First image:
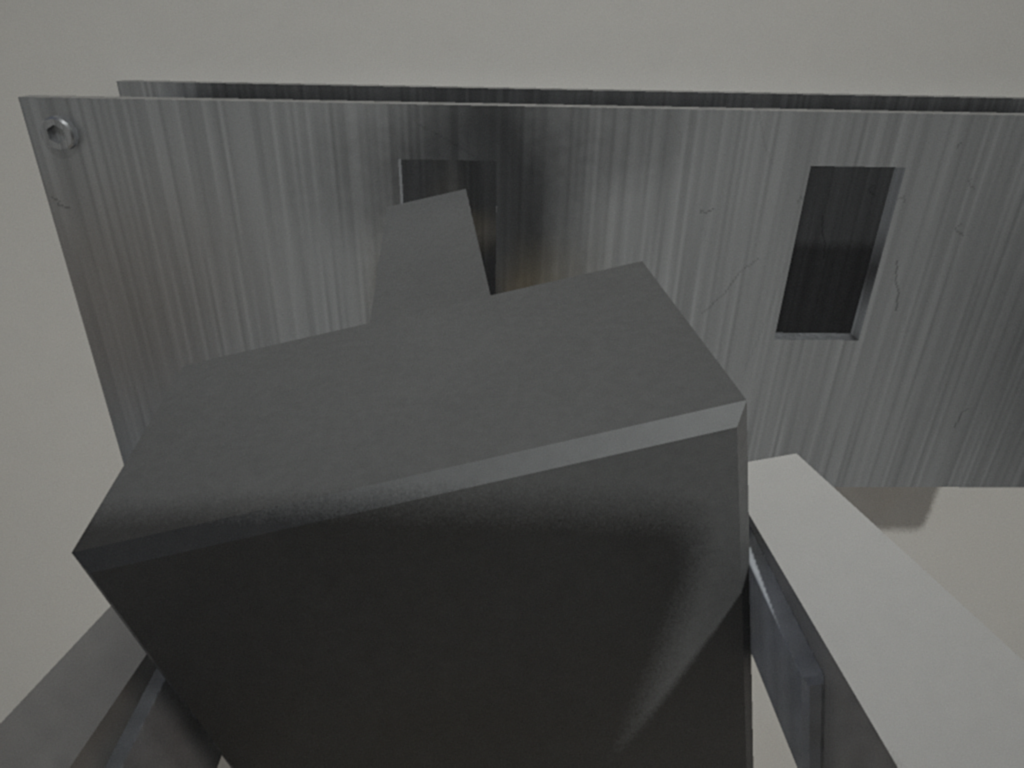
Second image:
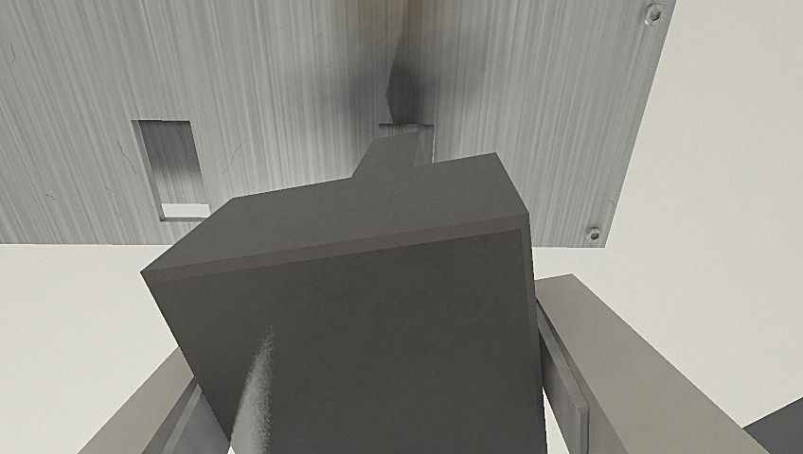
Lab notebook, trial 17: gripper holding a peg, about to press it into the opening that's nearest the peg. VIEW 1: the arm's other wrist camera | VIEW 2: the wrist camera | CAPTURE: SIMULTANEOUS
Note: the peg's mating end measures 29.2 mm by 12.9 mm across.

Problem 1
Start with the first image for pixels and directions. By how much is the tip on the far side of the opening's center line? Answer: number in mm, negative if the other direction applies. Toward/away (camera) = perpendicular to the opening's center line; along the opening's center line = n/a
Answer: 1.4
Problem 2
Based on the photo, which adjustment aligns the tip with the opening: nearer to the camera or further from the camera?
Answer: nearer
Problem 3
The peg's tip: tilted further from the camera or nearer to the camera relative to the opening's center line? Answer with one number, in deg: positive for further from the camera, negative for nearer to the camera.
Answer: -2.1
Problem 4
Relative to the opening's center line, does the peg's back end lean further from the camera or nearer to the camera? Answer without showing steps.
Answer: further
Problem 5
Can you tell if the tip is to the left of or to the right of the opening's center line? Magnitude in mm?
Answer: 0.5 mm right
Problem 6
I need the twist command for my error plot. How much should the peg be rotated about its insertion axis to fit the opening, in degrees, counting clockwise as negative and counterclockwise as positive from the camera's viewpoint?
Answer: -12.4°
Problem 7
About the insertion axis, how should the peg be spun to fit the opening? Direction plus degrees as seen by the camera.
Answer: CW 12.4°
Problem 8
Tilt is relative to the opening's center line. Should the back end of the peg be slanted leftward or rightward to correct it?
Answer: It should be slanted leftward.
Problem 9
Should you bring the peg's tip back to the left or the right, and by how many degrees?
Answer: The right, 5.7°
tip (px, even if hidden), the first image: (448, 279)
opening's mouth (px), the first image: (449, 253)
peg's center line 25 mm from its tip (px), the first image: (453, 347)
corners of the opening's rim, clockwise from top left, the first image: (398, 159), (496, 160), (495, 337), (407, 336)
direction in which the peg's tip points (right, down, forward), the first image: [-0.11, -0.51, 0.85]
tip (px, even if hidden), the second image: (405, 184)
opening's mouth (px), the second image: (405, 176)
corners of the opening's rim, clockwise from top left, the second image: (378, 123), (435, 124), (429, 223), (379, 223)
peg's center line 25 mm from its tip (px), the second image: (399, 217)
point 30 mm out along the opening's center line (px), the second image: (409, 219)
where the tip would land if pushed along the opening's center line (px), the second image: (405, 172)
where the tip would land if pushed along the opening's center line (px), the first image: (451, 261)
